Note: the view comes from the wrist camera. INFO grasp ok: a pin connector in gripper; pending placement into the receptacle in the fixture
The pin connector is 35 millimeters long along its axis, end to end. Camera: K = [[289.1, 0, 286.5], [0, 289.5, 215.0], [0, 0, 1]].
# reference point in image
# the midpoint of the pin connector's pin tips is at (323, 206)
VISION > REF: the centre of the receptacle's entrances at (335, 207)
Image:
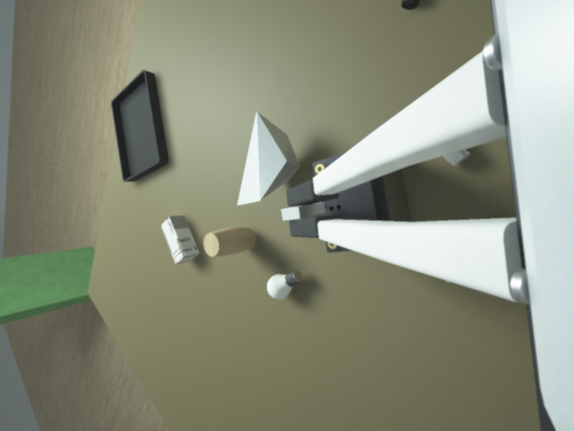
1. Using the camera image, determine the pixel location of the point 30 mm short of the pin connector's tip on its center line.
(296, 212)
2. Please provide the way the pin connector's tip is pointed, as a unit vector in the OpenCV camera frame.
[0.58, -0.13, 0.81]
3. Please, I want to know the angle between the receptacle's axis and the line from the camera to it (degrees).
27 deg
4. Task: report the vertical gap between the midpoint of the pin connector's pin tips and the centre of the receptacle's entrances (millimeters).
4 mm
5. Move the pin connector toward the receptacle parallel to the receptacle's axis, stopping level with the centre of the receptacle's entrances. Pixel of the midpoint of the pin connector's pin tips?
(326, 206)
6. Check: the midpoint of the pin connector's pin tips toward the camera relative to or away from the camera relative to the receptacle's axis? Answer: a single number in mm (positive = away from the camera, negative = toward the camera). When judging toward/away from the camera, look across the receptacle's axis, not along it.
+5
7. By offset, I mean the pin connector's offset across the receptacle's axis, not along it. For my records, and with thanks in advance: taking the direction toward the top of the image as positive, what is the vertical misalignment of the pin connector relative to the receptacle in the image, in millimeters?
+1 mm
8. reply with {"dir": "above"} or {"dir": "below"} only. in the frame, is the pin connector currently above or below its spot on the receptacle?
{"dir": "above"}
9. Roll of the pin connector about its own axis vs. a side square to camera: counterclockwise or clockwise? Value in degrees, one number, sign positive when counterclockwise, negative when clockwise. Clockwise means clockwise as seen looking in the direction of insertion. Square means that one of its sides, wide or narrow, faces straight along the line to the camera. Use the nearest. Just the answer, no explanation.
-5
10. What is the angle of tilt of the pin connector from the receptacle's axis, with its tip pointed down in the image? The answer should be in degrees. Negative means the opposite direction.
-4
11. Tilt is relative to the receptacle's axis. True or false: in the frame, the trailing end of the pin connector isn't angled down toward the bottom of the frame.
False
